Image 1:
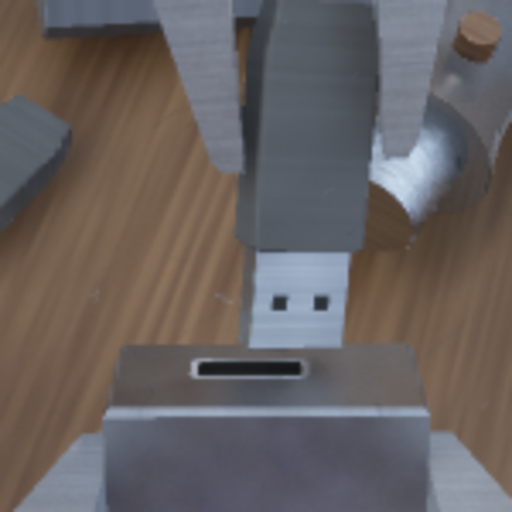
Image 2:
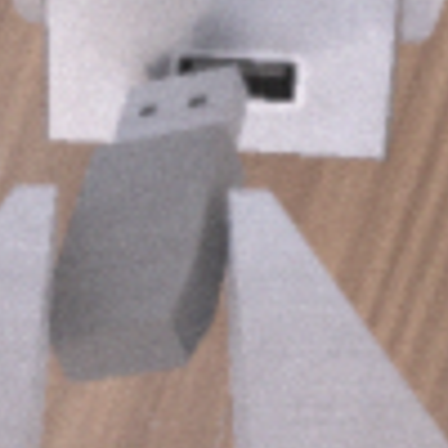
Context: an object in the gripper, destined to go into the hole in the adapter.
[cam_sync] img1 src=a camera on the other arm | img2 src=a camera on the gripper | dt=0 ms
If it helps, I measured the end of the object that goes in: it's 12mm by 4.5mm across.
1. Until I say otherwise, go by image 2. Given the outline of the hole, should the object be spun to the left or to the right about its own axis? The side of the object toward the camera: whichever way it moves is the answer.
right
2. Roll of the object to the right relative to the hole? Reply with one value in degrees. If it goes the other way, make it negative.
-19.8
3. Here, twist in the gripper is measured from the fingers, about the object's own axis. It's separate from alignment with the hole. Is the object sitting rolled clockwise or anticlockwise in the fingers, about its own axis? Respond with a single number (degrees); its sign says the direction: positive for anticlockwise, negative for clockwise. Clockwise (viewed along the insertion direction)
+20.8
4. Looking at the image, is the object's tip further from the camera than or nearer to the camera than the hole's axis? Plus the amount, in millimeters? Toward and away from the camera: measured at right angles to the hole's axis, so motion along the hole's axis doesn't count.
further, 1 mm
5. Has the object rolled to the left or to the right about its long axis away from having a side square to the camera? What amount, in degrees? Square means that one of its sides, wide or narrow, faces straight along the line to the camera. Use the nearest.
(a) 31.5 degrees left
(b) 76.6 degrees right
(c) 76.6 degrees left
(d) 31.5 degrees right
a
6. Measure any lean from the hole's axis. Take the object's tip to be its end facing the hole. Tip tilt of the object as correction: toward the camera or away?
As correction, the tip should be tilted 6.3° away from the camera.
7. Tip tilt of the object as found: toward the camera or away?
As found, the tip is tilted 6.3° toward the camera.
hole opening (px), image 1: (249, 368)
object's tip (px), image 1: (289, 344)
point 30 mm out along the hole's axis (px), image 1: (247, 121)
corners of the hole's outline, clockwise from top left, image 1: (199, 361), (300, 360), (301, 375), (197, 376)
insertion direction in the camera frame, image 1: [0.00, 0.92, 0.38]
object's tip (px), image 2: (188, 92)
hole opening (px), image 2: (237, 79)
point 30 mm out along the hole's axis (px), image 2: (220, 236)
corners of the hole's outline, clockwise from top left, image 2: (178, 54), (298, 61), (295, 103), (177, 96)
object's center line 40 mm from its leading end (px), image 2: (118, 350)
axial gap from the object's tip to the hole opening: 3 mm
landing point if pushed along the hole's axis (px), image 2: (190, 78)
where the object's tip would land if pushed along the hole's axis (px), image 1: (289, 367)
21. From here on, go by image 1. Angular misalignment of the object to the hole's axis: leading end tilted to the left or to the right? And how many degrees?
left, 4.6 degrees
